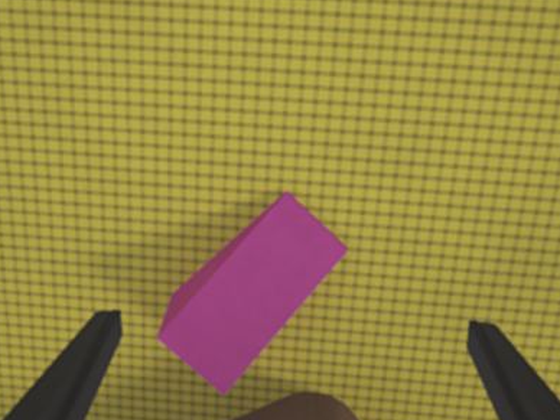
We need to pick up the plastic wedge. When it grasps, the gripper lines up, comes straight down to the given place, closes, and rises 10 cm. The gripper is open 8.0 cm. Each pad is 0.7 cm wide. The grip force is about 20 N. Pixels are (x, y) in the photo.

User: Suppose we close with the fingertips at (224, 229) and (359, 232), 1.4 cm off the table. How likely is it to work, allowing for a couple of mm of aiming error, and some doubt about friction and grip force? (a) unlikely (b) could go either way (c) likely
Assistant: a
